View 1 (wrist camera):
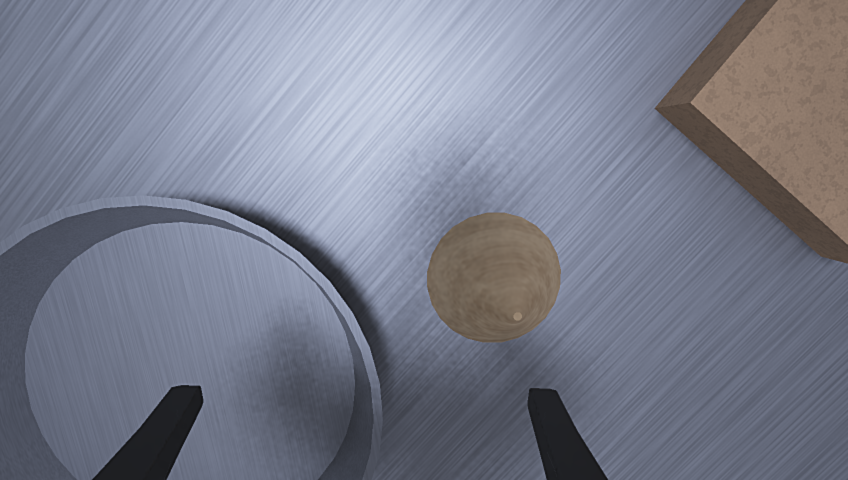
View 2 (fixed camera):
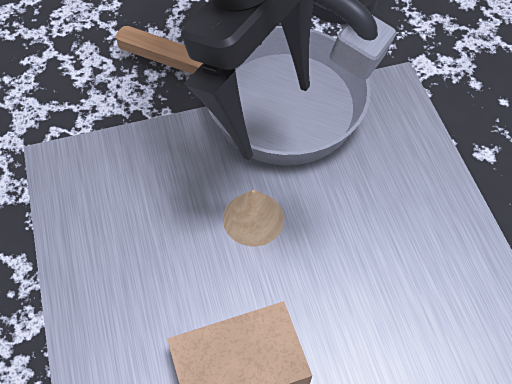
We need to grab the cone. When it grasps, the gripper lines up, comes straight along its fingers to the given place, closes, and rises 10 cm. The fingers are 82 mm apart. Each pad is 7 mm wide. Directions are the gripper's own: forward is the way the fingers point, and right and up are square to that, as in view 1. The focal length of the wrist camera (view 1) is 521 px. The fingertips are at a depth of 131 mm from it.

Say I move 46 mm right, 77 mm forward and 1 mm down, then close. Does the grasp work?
No.
